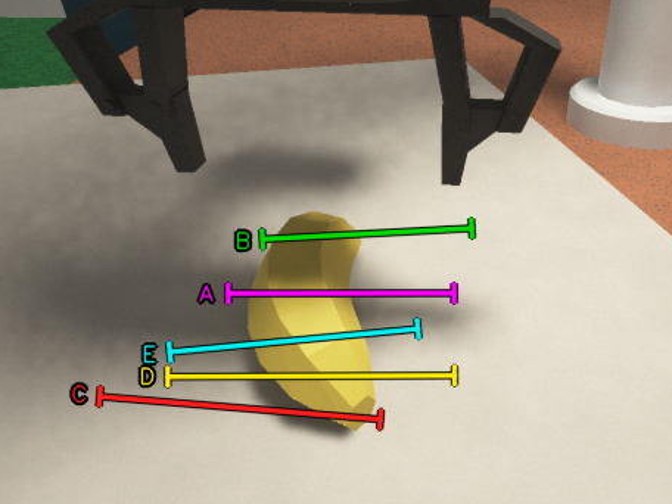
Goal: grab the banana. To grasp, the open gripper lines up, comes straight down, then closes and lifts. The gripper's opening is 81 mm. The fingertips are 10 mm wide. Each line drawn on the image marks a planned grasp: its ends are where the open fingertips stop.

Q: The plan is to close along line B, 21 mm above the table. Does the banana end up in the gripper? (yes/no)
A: no
